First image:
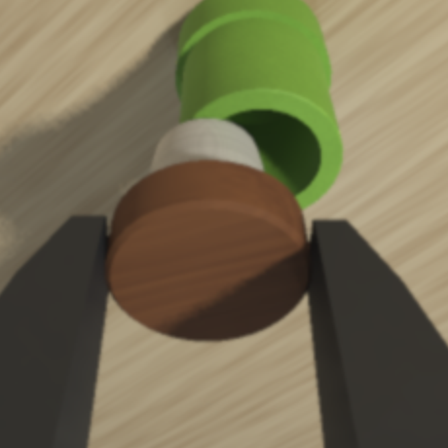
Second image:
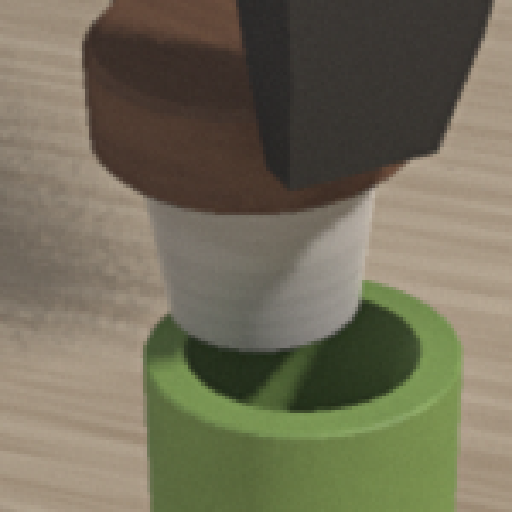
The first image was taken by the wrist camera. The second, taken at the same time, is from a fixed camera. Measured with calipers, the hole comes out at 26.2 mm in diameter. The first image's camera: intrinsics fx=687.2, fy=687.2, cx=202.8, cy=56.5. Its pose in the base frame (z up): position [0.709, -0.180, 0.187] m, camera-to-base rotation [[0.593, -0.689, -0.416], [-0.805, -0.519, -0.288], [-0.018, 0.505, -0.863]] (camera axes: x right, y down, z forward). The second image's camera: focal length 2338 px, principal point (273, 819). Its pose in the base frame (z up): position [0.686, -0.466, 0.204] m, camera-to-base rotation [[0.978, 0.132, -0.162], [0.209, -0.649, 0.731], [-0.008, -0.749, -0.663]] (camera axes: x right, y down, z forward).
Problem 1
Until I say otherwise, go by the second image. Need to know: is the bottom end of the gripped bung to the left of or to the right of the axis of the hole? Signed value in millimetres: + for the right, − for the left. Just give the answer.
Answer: -4.3
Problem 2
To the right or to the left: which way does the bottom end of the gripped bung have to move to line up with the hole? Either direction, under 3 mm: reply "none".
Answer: right
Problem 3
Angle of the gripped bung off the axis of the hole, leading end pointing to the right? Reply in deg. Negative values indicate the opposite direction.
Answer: +1
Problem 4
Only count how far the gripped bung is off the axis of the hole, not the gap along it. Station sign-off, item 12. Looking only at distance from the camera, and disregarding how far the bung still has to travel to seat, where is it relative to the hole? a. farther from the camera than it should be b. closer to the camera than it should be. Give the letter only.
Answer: a
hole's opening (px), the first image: (259, 159)
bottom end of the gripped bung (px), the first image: (206, 159)
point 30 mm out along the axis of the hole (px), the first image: (268, 268)
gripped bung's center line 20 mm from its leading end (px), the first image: (208, 230)
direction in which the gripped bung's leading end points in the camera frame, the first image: [-0.01, -0.54, 0.84]
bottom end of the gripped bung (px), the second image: (263, 297)
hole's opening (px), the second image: (302, 349)
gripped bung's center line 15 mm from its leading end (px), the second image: (259, 176)
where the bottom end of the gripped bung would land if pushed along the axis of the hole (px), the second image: (263, 302)
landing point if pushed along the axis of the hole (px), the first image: (206, 157)
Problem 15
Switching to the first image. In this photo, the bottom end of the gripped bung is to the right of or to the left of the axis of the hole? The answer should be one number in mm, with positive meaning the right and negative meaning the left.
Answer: -11.3
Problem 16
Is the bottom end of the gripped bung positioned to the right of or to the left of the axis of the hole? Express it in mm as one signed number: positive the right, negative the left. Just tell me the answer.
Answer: -11.3
